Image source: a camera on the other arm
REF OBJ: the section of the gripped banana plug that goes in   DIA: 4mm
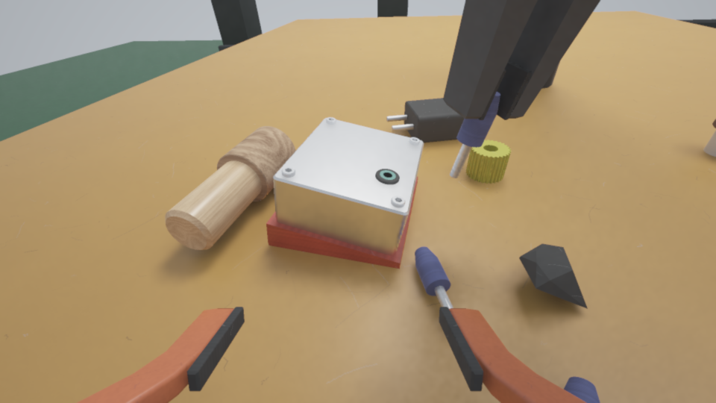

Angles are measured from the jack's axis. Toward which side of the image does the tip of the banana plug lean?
Left

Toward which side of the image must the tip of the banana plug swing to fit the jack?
Right
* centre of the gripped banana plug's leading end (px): [453, 176]
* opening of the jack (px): [387, 175]
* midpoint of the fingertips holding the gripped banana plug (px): [481, 111]
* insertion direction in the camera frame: [-0.13, 0.76, 0.64]
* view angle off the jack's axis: 56°
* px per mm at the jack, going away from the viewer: 1.2
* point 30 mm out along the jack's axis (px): [402, 113]
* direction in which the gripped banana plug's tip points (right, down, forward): [-0.16, 0.76, 0.63]
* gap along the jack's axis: 5.4 mm
